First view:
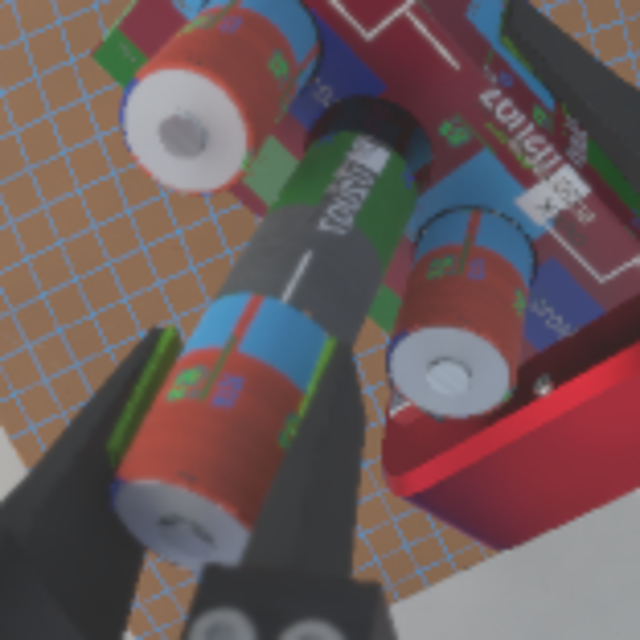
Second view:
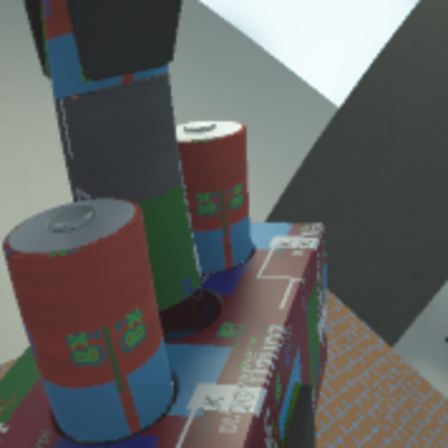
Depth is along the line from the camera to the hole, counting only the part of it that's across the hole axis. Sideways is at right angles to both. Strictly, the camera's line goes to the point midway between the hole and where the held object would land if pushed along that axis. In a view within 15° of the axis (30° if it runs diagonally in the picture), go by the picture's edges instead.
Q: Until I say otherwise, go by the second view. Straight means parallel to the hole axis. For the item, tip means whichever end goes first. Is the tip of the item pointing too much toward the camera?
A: Yes
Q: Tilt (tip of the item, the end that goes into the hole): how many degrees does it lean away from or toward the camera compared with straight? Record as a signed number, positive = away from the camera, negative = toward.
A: -3°
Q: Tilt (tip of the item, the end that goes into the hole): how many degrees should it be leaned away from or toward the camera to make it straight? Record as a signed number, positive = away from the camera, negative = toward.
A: 3°
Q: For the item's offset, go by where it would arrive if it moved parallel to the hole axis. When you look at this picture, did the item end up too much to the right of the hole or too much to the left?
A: left
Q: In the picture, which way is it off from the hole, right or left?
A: left
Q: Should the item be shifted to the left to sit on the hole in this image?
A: No
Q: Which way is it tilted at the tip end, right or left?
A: right
